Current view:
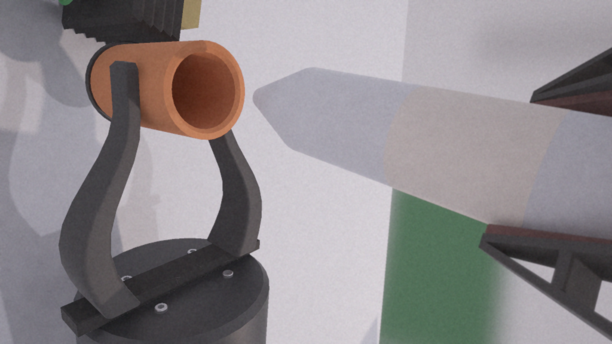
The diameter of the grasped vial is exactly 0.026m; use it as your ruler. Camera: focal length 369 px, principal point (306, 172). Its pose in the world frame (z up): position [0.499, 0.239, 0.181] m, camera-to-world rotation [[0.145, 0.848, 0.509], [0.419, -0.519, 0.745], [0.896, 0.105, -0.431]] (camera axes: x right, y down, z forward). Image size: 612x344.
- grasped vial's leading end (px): (259, 97)
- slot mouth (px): (208, 91)
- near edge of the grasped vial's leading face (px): (252, 96)
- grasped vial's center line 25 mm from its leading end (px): (312, 111)
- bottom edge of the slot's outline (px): (207, 129)
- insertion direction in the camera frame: [-0.78, -0.18, 0.60]
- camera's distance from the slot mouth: 13.6 cm
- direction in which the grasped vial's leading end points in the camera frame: [-0.72, -0.30, 0.62]
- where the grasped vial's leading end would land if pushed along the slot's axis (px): (231, 94)
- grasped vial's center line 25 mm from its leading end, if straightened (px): (317, 102)
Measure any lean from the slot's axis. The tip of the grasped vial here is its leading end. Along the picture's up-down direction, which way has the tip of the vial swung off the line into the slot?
Upward
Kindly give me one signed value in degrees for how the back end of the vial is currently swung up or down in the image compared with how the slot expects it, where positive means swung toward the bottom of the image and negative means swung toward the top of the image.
+6.7°
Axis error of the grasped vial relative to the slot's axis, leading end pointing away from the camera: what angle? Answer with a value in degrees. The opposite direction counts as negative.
+3.6
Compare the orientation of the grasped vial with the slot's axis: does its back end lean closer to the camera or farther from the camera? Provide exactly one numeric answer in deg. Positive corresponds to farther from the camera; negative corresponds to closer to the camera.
-3.6
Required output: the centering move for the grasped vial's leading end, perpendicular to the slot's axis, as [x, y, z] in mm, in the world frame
[-4.6, -9.0, -2.2]
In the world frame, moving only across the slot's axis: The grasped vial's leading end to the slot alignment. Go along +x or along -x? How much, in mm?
4.6 mm -x
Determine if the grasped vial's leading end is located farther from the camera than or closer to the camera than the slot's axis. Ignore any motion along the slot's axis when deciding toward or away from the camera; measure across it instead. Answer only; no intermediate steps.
farther
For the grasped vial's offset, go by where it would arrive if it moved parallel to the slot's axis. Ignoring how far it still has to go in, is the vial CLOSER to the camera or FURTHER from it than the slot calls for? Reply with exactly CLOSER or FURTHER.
FURTHER
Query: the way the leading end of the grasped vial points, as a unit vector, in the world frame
[-0.04, 0.32, -0.95]
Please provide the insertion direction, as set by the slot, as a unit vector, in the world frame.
[0.04, 0.22, -0.97]
